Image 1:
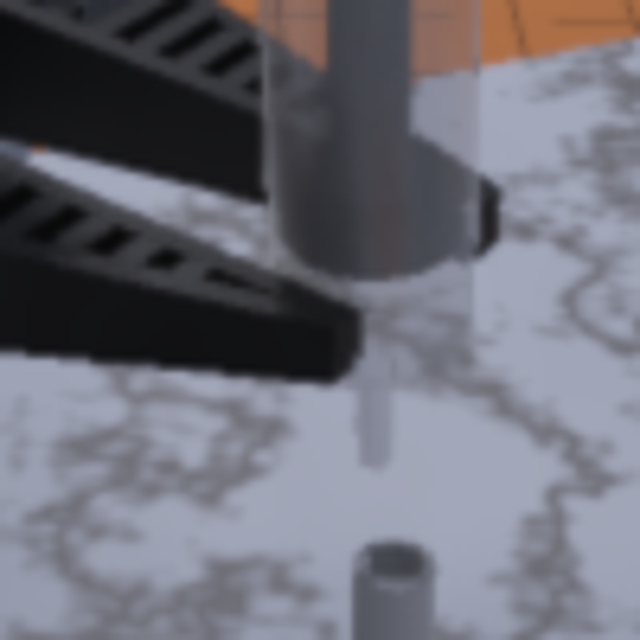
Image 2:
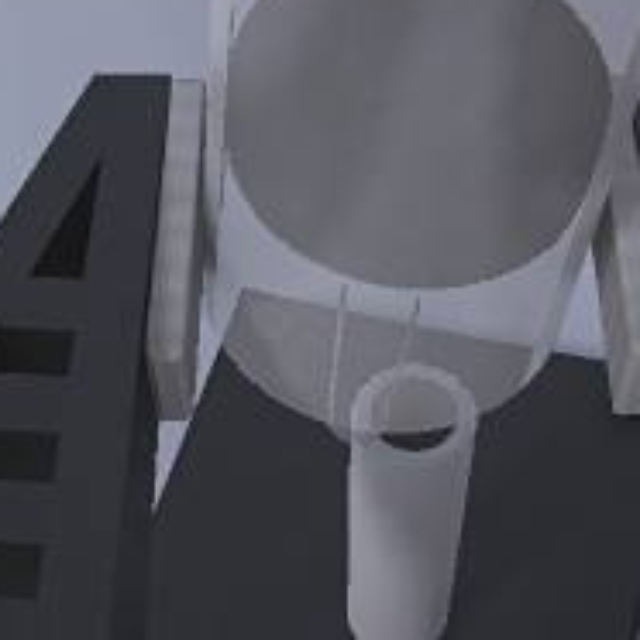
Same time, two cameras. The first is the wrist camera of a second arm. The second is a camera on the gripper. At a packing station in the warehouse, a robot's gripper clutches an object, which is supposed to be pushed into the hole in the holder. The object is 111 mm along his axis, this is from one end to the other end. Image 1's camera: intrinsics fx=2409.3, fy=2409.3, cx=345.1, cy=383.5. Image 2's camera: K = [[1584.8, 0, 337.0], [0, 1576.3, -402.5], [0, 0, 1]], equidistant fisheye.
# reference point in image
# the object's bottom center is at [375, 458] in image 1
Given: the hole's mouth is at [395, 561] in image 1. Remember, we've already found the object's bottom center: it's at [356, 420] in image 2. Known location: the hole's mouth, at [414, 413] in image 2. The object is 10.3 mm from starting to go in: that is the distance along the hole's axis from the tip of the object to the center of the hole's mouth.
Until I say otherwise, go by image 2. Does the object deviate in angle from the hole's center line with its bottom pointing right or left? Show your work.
Bottom at [356, 420]
30 mm back along its center line: [402, 186]
If it were straight, that would be at [360, 183]
The difference has a component of 41.5 px right
At about 16.65 px/mm, that's 41.5 / 16.65 = 2.5 mm
Its top leans asin(2.5 / 30) = 5° that way, so its bottom points left
Answer: left

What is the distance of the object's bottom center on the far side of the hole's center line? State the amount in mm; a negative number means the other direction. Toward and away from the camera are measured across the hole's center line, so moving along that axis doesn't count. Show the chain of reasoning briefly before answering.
Image 2: bottom at [356, 420], hole at [414, 413]
Image 1: bottom at [375, 458], hole at [395, 561]
Let g be the gap along the axis, d the offset away from image 2's camera, and s the offset to the right in image 2
s ≈ -4.4 mm
In image 2 it looks -0.8 mm out along the axis: 0.49 g + 0.87 d + 0.03 s = -0.8
In image 1 it looks 12.6 mm out along the axis: 0.79 g - 0.33 d - 0.52 s = 12.6
Solving: g = 10.3 mm, d = -6.6 mm
Answer: -6.6
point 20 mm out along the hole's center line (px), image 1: [402, 429]
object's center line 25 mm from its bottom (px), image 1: [373, 294]
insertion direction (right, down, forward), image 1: [-0.03, 0.83, 0.56]
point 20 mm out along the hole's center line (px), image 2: [424, 282]
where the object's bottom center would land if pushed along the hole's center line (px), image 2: [355, 480]
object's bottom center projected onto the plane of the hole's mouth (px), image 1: [372, 524]

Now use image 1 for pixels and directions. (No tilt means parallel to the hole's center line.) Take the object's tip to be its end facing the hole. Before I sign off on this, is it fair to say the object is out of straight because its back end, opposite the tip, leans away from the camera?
No

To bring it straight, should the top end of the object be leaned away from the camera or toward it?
Lean it 4 degrees away from the camera.

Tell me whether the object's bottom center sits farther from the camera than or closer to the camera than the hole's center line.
farther

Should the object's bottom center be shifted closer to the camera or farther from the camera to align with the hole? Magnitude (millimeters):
7.3 mm closer
